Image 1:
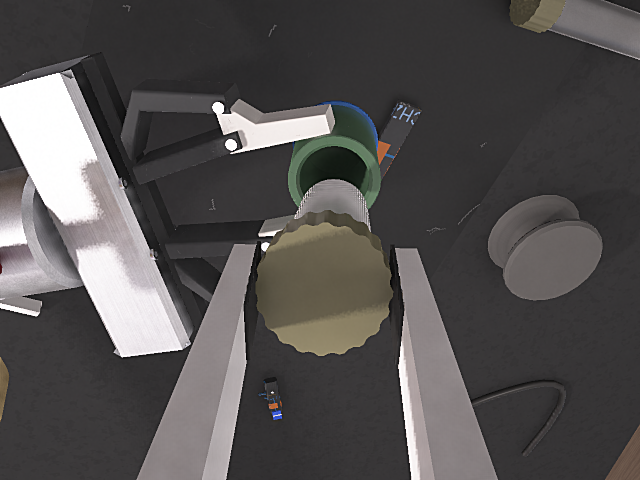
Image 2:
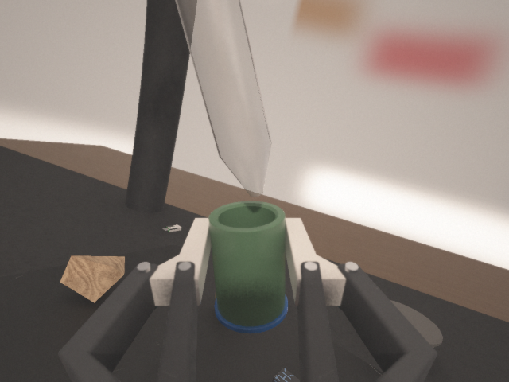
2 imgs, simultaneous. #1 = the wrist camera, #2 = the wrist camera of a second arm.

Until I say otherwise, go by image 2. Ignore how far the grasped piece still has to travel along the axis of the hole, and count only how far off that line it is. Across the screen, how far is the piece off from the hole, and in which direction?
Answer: 5.0 mm to the right
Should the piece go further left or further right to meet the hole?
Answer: left
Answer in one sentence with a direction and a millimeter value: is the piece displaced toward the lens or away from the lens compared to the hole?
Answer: It is displaced 1.0 mm toward the lens.
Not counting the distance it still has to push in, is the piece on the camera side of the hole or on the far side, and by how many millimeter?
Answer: On the camera side, 1.0 mm.
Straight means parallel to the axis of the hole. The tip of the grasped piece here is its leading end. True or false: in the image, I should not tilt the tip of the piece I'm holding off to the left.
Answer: False
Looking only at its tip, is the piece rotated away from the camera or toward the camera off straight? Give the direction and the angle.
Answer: Toward the camera, 2°
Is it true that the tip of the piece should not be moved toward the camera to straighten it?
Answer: Yes
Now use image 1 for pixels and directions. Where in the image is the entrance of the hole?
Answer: (334, 181)
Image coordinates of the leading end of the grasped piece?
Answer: (334, 202)
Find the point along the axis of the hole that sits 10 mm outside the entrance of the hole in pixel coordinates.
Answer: (334, 190)
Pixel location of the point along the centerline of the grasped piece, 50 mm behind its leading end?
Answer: (331, 230)
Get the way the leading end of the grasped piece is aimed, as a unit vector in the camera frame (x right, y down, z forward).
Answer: [0.04, -0.22, 0.97]
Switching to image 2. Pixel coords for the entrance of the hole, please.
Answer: (246, 214)
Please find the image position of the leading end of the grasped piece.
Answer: (256, 194)
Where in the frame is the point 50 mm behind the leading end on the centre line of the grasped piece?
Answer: (228, 80)
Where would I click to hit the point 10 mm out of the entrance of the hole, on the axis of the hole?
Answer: (245, 194)
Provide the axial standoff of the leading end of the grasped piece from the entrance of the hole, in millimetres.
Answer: 10.0 mm
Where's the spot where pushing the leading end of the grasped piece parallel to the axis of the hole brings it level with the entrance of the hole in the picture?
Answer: (257, 214)
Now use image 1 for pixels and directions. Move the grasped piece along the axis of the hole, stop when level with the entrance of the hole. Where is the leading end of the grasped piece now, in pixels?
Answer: (335, 193)
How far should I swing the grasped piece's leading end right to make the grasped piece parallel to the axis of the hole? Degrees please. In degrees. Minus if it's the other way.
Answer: -1
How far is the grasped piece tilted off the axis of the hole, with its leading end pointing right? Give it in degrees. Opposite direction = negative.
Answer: 1
